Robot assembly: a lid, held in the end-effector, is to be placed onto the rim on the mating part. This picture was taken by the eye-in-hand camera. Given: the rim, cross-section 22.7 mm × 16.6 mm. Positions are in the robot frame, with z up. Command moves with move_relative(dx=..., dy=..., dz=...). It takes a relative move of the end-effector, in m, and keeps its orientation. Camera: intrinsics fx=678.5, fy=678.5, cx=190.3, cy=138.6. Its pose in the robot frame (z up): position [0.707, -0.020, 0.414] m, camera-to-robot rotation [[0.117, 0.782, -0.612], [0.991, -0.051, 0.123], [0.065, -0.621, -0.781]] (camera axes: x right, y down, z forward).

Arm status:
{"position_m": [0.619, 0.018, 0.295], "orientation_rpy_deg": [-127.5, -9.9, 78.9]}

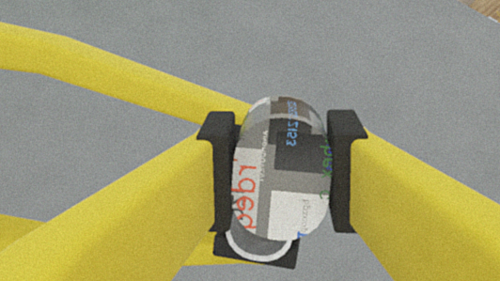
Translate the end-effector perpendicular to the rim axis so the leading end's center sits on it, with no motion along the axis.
move_relative(dx=0.010, dy=-0.005, dz=-0.015)
